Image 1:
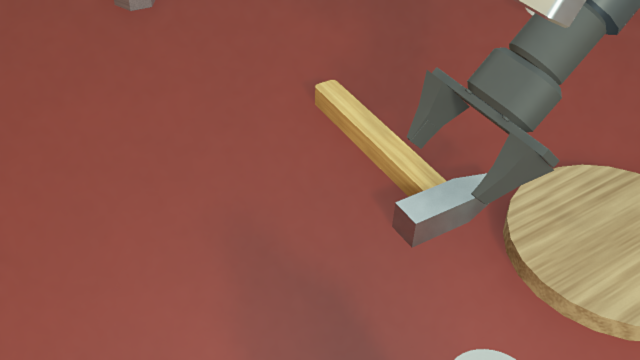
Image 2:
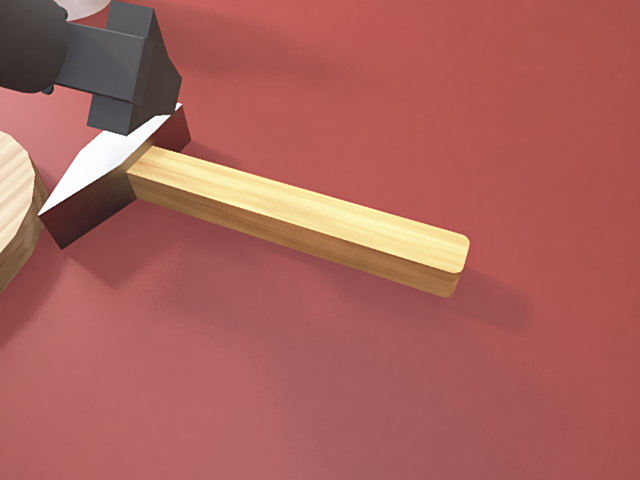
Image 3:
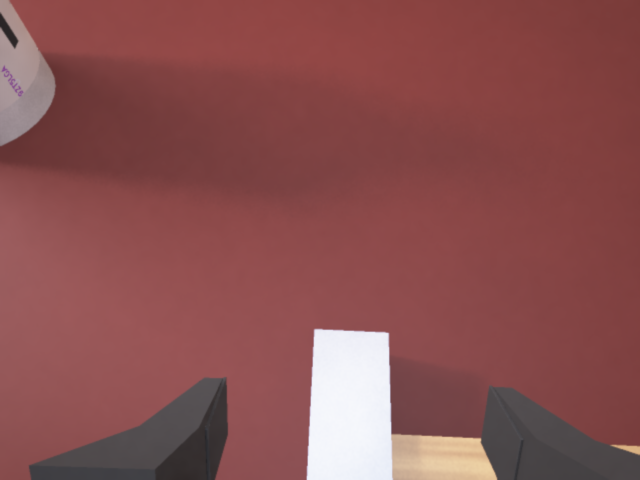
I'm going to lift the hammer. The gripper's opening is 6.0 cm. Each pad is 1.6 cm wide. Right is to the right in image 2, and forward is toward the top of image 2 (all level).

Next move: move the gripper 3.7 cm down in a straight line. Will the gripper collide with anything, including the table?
Yes
